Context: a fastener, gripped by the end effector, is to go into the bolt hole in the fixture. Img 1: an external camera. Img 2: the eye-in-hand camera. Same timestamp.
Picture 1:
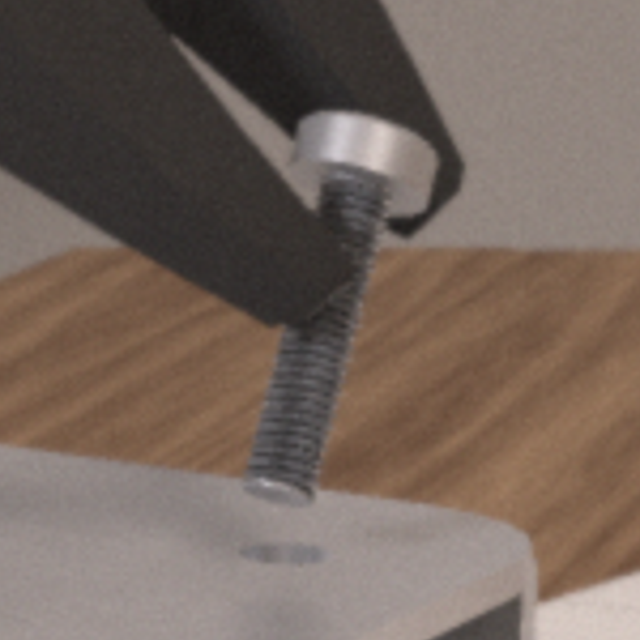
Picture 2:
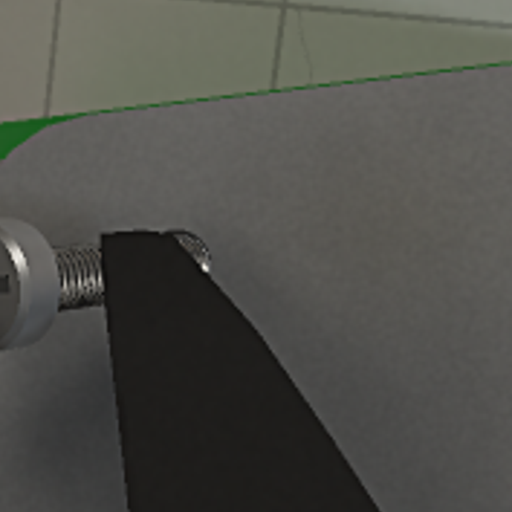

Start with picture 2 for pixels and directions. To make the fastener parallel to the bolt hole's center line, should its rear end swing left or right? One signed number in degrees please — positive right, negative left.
29
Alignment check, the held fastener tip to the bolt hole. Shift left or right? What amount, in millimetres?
1.7 mm left
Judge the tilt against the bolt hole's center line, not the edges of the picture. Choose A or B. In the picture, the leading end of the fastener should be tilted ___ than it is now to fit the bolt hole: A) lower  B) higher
A
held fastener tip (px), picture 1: (276, 496)
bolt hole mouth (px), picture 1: (286, 553)
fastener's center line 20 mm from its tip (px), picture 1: (338, 260)
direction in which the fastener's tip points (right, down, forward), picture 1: [-0.21, 0.95, -0.21]
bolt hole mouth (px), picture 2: (176, 263)
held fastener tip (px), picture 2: (186, 264)
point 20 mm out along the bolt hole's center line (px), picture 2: (148, 269)
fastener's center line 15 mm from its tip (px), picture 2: (92, 274)
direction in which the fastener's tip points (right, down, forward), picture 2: [0.68, -0.09, 0.73]
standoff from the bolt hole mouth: 5.0 mm
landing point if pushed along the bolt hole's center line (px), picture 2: (192, 263)
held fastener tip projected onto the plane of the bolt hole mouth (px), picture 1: (275, 557)
